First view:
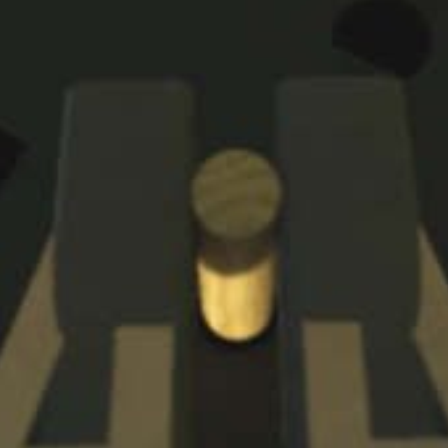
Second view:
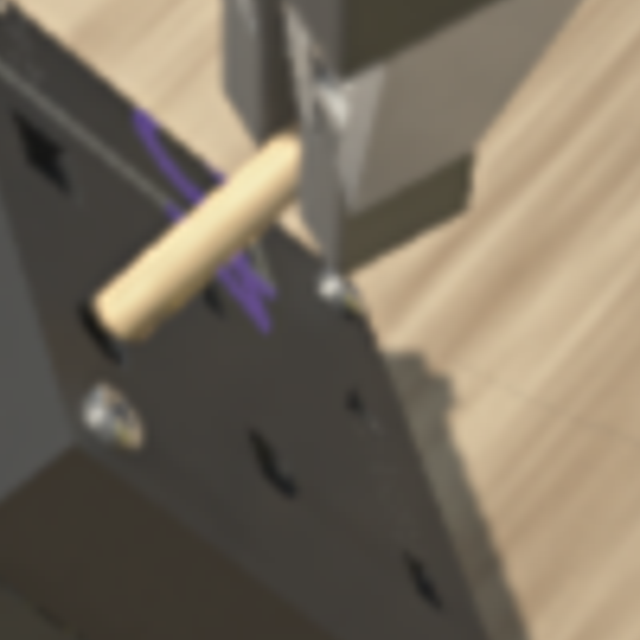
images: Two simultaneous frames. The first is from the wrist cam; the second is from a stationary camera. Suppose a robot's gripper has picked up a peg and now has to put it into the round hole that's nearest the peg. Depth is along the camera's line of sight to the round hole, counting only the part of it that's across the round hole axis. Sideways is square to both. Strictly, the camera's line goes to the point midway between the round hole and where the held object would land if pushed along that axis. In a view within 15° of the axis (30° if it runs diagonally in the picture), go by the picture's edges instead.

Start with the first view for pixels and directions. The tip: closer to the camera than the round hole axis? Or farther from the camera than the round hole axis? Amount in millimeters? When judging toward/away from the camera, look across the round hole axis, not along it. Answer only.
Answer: 1 mm closer
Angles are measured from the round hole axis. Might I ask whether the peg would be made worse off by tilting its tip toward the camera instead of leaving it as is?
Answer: No
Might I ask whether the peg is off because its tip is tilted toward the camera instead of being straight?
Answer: No
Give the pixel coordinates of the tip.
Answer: [237, 303]
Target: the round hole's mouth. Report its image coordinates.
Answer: [237, 305]
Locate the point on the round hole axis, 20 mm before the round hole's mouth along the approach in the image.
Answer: [235, 182]
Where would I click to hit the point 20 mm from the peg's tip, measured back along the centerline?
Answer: [237, 239]
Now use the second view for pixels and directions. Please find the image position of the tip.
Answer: [120, 318]
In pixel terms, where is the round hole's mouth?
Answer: [103, 334]
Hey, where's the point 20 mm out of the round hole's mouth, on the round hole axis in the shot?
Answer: [311, 172]
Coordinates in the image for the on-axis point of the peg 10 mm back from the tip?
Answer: [212, 236]
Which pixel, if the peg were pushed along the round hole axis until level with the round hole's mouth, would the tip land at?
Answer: [100, 334]
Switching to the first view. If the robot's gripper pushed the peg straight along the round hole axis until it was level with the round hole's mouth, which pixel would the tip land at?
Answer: [238, 314]
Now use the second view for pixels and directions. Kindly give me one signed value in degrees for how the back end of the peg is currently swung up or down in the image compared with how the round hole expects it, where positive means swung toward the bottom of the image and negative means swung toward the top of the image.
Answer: -4°
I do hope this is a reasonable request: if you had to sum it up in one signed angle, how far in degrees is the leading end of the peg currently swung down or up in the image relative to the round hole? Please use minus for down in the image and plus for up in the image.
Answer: -4°
